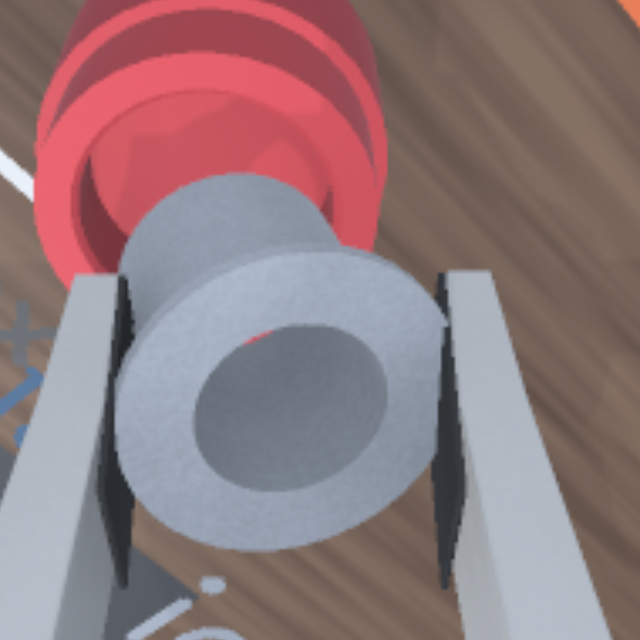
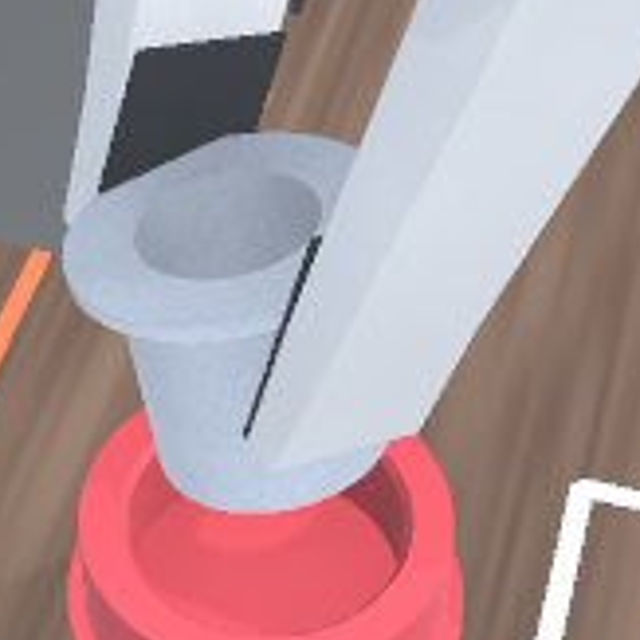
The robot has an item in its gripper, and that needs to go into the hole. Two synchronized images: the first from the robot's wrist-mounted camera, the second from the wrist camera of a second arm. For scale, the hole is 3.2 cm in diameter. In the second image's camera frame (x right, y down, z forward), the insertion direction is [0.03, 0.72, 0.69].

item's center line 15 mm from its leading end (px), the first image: [258, 340]
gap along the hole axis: 9.2 mm
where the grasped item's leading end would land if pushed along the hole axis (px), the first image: [231, 236]
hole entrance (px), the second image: [265, 514]
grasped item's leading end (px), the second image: [275, 433]
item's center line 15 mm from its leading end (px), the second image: [251, 327]
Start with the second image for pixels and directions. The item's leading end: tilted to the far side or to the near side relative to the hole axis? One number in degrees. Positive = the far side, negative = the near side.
-11
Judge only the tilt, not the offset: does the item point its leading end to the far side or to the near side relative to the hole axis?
near side
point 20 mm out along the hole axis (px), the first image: [195, 303]
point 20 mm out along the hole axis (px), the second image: [267, 400]
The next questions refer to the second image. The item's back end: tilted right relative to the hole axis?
no
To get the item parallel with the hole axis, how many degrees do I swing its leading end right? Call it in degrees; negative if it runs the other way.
-11
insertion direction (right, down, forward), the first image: [0.02, -0.55, 0.83]
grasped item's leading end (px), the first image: [228, 275]
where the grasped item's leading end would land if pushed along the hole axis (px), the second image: [274, 484]
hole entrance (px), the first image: [205, 214]
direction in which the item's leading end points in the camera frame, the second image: [0.21, 0.83, 0.52]
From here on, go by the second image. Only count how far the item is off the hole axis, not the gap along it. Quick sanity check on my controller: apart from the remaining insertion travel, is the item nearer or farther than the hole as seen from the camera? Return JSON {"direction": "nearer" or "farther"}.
{"direction": "farther"}
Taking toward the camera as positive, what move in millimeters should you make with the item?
4.4 mm
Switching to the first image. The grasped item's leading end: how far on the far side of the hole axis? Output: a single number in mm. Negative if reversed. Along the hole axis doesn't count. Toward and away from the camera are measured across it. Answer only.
2.8
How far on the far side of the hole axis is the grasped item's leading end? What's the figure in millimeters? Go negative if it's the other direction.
2.8
